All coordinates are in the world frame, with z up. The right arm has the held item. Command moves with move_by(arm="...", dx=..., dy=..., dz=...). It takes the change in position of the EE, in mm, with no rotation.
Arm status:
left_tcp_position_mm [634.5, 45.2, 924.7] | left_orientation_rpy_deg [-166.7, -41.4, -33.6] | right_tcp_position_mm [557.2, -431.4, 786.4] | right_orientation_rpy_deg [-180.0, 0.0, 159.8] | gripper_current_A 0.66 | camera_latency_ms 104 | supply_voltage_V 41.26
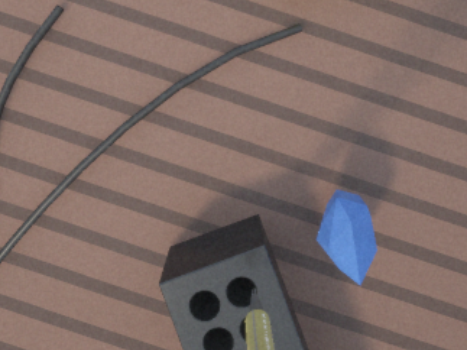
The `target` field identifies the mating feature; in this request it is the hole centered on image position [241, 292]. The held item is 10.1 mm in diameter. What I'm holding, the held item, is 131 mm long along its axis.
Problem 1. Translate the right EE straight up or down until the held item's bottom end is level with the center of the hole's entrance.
move_by(arm="right", dx=0.0, dy=0.0, dz=-8.5)
